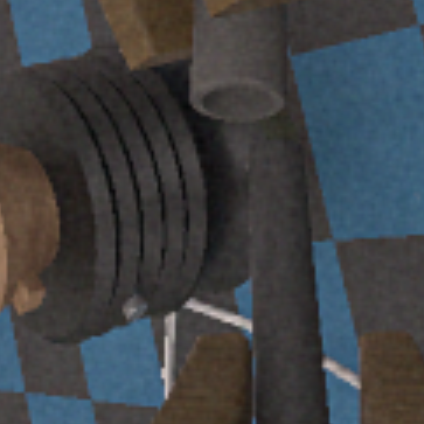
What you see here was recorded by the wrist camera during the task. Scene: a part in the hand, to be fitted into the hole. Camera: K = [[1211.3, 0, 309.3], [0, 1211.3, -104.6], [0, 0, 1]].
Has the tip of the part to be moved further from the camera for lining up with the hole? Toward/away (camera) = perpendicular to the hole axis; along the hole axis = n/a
yes

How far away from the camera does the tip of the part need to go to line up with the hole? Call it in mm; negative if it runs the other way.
+4.7

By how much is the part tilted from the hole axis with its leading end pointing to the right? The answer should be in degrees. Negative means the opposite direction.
-4
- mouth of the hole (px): (238, 102)
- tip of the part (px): (275, 150)
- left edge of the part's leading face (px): (247, 152)
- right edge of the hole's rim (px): (275, 102)
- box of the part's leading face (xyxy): [247, 139, 303, 161]
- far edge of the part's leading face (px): (274, 161)
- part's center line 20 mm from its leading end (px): (285, 311)
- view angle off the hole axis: 65 degrees
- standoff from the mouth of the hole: 8.7 mm
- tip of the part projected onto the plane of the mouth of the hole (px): (275, 87)
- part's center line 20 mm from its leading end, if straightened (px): (274, 312)
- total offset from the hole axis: 6.7 mm
